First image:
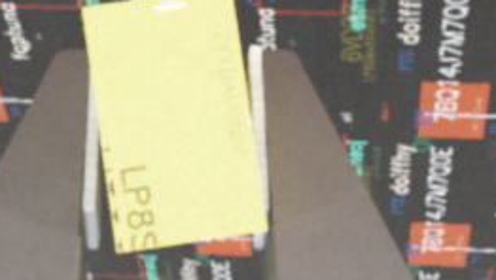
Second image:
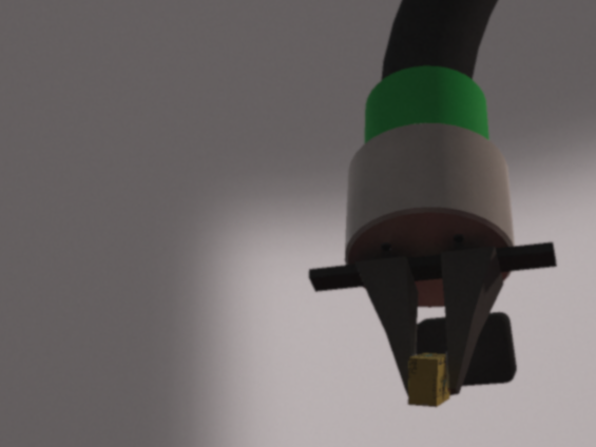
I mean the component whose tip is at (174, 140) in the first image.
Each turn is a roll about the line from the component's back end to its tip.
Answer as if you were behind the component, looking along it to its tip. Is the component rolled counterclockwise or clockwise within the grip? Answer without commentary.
counterclockwise

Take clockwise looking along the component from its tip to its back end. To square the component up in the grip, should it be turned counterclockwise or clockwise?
counterclockwise

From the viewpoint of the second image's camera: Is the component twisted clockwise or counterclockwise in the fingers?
clockwise
